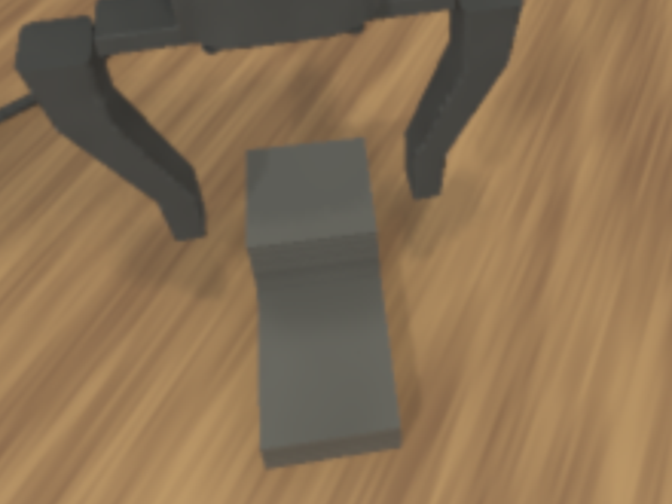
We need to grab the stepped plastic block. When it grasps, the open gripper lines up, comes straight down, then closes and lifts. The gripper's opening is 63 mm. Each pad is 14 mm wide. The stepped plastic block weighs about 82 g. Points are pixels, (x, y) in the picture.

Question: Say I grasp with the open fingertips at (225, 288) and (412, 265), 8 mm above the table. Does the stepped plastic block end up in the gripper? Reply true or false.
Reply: true
